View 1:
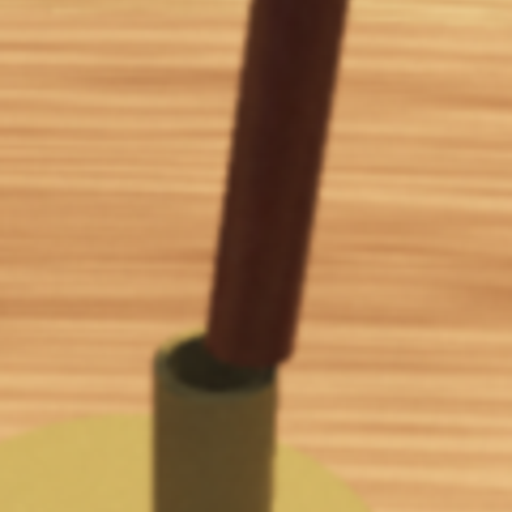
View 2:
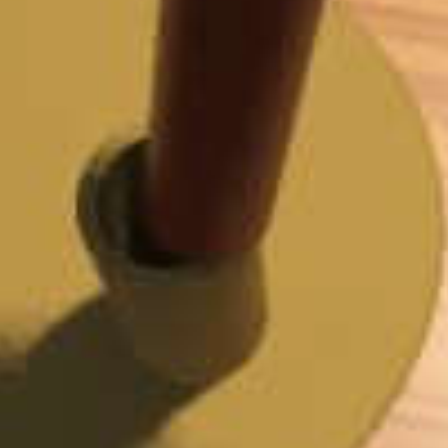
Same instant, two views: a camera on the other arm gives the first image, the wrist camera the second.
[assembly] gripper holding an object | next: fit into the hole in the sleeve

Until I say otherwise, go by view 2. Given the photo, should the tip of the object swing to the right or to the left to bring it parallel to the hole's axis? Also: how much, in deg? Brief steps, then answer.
Tip at x=208, y=202
30 mm back along its center line: x=233, y=47
If it were straight, that would be at x=186, y=92
The difference has a component of 56.9 px to the right
At about 12.9 px/mm, that's 56.9 / 12.9 = 4.4 mm
Its upper end leans asin(4.4 / 30) = 8° that way, so its tip points to the left
Answer: Right, 8 deg

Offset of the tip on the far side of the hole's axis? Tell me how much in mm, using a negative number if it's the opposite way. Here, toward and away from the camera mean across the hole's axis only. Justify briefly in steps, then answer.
View 2: tip at x=208, y=202, hole at x=165, y=200
View 1: tip at x=249, y=345, hole at x=216, y=361
Let g be the gap along the axis, d the offset away from view 2's camera, and s the offset to the right in view 2
s ≈ 3.8 mm
In view 2 it looks -1.2 mm out along the axis: 0.29 g + 0.96 d - 0.04 s = -1.2
In view 1 it looks 2.3 mm out along the axis: 0.8 g + 0.55 d + 0.24 s = 2.3
Solving: g = 3.1 mm, d = -2.0 mm
Answer: -2.0

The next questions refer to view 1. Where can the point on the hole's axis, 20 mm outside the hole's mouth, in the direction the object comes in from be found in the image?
x=219, y=237

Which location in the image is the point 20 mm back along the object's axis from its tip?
x=269, y=208

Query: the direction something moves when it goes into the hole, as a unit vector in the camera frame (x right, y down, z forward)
[-0.05, 0.70, 0.72]

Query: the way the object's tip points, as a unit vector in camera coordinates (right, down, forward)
[-0.15, 0.79, 0.60]

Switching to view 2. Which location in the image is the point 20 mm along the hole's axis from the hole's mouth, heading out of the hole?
x=147, y=133

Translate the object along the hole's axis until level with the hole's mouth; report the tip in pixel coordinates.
x=209, y=211

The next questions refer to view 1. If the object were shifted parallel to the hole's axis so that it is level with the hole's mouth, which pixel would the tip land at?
x=248, y=364
